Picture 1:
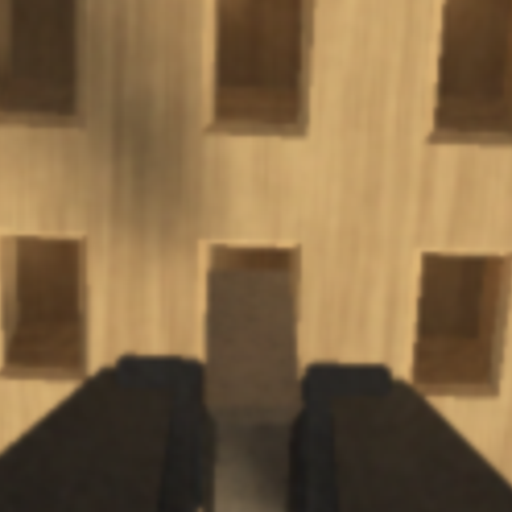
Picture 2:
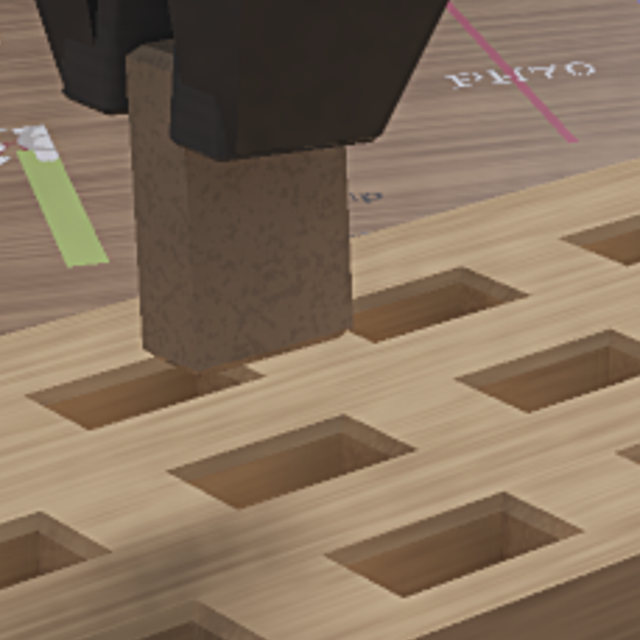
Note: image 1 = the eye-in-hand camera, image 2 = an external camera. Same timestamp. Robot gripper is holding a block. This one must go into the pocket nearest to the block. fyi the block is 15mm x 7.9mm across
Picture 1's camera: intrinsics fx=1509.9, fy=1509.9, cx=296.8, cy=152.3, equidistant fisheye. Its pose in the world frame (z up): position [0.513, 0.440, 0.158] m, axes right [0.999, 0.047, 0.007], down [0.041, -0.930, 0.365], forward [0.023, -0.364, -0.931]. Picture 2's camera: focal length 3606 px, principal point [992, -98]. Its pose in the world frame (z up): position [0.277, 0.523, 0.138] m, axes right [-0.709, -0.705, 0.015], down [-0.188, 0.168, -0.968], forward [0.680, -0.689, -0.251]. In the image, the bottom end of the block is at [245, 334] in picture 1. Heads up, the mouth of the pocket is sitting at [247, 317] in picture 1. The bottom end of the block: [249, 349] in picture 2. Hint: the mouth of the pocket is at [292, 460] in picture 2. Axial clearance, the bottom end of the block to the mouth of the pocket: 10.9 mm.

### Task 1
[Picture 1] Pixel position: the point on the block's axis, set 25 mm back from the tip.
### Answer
[250, 481]
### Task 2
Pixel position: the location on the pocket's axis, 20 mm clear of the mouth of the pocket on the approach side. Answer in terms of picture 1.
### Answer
[242, 417]
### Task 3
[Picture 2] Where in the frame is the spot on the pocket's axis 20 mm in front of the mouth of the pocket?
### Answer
[284, 232]
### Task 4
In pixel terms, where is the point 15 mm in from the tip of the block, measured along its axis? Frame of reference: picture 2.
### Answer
[240, 171]
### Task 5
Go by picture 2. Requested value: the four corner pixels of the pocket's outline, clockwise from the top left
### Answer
[182, 471], [341, 420], [401, 449], [242, 502]
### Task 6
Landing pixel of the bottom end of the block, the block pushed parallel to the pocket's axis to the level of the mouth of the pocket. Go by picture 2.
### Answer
[254, 473]
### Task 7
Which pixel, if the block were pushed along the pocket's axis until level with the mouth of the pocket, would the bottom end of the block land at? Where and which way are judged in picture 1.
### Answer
[248, 285]
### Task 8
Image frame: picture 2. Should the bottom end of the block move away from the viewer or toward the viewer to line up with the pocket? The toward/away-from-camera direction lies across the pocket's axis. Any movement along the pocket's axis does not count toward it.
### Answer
Away
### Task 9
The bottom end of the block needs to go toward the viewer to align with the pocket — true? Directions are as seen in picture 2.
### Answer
No
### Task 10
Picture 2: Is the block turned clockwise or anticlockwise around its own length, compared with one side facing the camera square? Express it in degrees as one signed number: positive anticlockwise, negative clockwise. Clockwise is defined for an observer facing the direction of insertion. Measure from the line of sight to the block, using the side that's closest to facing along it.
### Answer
33
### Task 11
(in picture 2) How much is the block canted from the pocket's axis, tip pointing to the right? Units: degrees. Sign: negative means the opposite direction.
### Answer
1
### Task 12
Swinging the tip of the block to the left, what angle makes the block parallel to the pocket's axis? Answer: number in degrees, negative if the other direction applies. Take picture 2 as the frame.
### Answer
1
